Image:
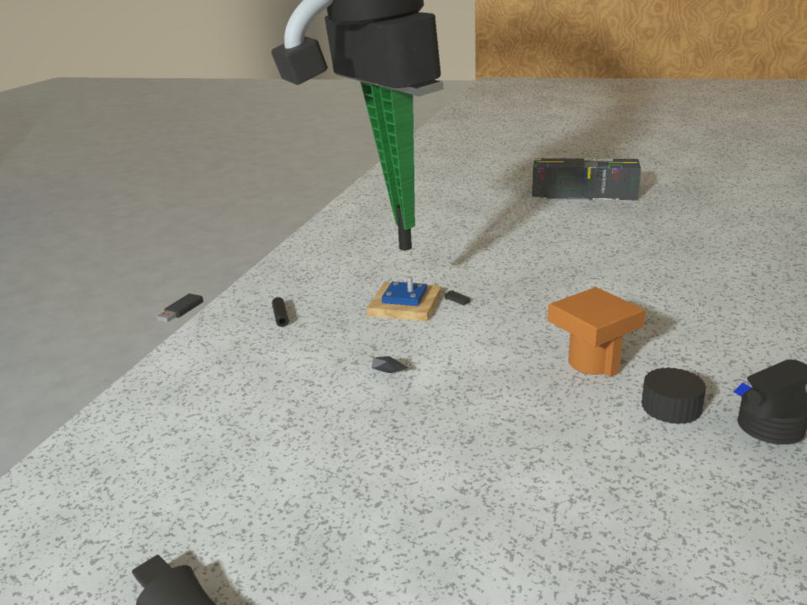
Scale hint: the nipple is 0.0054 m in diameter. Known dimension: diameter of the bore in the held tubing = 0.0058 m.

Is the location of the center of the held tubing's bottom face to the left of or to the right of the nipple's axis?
Left
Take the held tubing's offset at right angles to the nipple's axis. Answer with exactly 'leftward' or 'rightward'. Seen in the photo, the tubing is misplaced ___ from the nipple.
leftward
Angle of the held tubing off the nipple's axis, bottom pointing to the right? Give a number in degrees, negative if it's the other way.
0.1
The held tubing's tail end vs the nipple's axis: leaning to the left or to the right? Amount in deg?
Left, 0.1°
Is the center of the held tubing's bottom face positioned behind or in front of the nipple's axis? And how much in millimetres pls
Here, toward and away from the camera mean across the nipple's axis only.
Behind, 2.9 mm
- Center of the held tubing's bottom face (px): [405, 248]
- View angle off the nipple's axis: 65.3°
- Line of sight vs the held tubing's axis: 67.9°
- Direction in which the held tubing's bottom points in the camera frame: [0.05, 0.89, 0.44]
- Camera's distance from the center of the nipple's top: 65.0 cm
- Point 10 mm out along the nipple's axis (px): [409, 266]
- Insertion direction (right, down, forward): [0.05, 0.89, 0.45]
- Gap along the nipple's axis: 26.6 mm
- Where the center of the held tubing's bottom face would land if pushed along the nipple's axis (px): [406, 275]
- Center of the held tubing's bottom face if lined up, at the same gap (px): [408, 249]
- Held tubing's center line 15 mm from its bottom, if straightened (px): [404, 232]
